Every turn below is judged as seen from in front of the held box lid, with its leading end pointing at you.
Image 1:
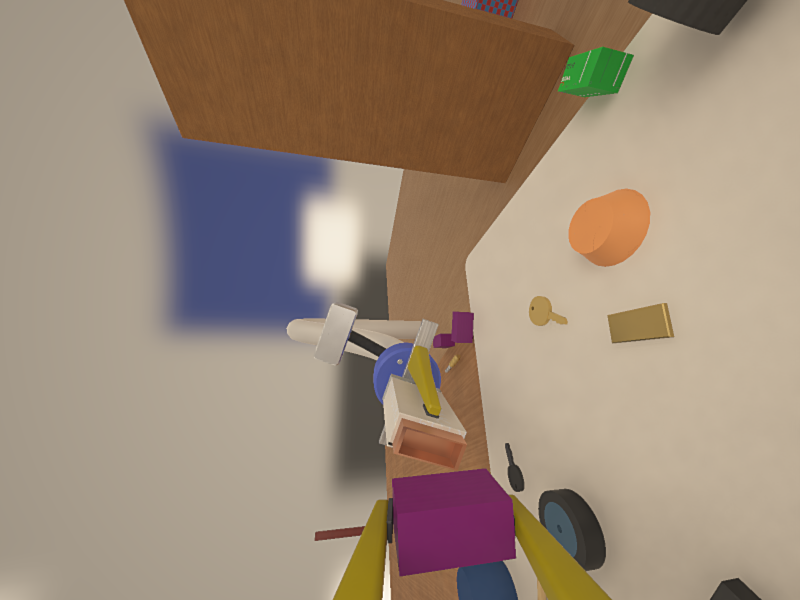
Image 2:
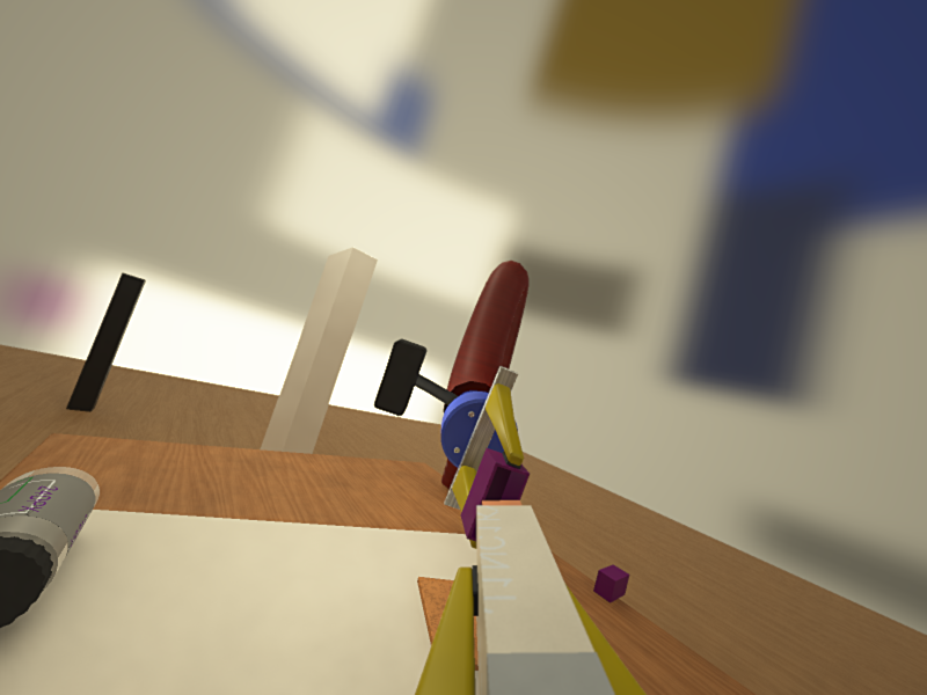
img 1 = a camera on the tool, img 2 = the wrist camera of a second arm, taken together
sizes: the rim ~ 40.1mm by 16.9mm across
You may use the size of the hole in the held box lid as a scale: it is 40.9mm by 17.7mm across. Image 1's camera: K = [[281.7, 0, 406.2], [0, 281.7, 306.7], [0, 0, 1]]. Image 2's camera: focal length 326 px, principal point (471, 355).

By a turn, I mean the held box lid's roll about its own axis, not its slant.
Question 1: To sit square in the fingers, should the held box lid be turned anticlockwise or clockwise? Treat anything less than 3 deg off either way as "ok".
ok
